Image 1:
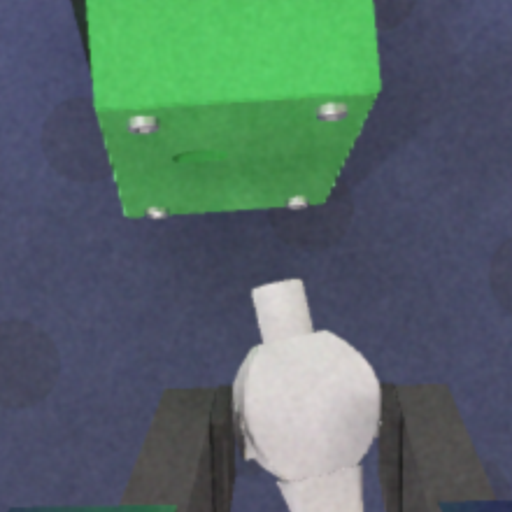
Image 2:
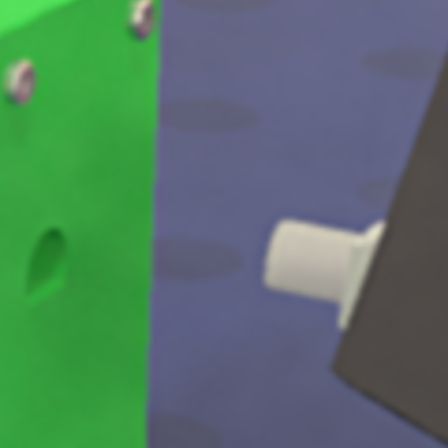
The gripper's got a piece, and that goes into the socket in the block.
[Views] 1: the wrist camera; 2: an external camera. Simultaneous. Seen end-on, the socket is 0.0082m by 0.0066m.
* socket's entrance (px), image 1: (200, 157)
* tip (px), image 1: (276, 284)
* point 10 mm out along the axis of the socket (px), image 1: (206, 226)
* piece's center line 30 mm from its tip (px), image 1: (323, 493)
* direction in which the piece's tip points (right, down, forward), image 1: [-0.22, -0.98, -0.02]
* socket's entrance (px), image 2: (47, 270)
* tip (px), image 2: (277, 258)
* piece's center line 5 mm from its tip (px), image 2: (329, 268)
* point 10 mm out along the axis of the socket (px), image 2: (142, 291)
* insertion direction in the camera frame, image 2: [-0.84, -0.16, 0.51]
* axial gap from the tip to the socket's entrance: 19 mm
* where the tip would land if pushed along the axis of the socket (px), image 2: (93, 219)
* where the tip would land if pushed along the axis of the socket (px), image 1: (264, 148)
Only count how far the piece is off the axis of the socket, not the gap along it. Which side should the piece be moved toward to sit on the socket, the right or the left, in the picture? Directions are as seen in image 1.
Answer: left
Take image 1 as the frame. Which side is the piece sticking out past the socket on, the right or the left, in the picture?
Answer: right
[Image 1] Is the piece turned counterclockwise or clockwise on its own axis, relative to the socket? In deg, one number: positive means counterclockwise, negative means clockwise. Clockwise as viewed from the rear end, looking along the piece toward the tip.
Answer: -6
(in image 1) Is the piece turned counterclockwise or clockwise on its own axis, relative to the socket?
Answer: clockwise
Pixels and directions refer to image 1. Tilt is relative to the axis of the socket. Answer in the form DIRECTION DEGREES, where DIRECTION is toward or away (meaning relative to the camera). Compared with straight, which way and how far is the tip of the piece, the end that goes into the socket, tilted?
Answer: toward 3
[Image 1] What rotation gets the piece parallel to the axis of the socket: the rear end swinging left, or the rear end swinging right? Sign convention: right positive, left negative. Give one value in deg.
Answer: -8
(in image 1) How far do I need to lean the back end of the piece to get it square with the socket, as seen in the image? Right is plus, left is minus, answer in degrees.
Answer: -8°
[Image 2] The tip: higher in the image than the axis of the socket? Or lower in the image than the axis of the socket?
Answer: higher
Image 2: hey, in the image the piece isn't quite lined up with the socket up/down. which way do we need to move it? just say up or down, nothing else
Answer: down
